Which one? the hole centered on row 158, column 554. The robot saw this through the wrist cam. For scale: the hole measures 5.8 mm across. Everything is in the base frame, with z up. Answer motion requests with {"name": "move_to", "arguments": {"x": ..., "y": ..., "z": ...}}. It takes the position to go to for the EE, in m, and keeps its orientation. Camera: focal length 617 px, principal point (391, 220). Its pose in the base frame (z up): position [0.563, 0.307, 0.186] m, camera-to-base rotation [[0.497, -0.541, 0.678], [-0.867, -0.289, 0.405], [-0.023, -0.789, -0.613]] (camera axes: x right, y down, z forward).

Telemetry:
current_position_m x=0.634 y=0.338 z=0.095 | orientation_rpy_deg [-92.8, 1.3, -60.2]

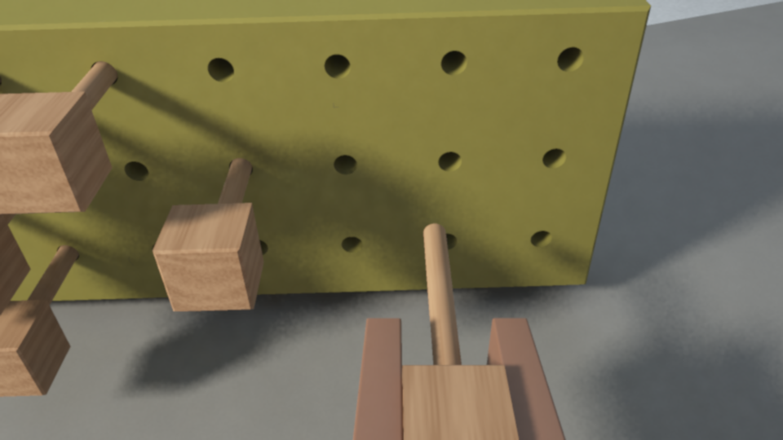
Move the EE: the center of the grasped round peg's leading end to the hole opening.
{"name": "move_to", "arguments": {"x": 0.666, "y": 0.321, "z": 0.102}}

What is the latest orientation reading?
[-92.8, 1.3, -60.2]
